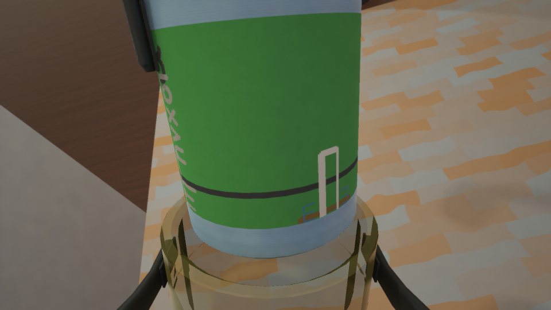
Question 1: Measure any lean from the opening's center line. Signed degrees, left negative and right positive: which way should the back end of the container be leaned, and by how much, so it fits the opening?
+4°
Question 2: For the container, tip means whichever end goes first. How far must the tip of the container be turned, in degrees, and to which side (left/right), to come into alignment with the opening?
4 degrees, left
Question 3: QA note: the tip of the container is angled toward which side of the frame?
Right
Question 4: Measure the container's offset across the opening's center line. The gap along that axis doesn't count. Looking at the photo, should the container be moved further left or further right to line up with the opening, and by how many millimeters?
Further left, 1 mm
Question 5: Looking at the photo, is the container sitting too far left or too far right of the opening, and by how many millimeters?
Too far right, 1 mm
